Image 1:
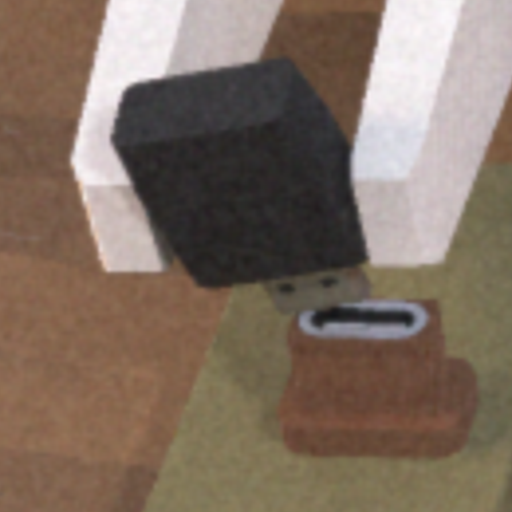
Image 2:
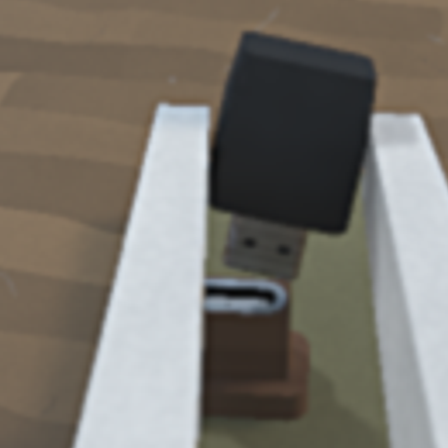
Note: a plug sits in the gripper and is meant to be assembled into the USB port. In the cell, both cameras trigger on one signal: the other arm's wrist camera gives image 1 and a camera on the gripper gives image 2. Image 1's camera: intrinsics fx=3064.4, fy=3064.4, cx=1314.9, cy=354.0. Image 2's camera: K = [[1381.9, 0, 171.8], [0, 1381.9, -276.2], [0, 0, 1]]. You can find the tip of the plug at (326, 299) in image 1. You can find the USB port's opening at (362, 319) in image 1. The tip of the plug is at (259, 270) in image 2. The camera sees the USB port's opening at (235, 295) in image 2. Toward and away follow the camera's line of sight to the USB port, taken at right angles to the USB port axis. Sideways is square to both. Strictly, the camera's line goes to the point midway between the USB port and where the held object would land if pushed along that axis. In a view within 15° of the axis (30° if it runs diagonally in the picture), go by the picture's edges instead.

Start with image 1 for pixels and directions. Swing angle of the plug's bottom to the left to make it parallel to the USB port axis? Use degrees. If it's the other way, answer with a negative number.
15
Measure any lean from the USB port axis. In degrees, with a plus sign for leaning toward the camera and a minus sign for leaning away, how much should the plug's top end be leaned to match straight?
-6°
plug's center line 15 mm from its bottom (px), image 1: (250, 179)
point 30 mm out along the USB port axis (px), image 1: (306, 22)
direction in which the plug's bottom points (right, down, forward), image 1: [0.15, 0.62, 0.77]
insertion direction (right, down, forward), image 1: [-0.05, 0.77, 0.64]
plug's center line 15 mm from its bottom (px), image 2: (290, 136)
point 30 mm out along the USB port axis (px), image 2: (234, 40)
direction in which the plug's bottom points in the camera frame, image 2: [-0.20, 0.97, 0.11]
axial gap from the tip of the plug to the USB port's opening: 2.7 mm
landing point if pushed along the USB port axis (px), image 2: (259, 291)
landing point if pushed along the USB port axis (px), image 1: (331, 324)
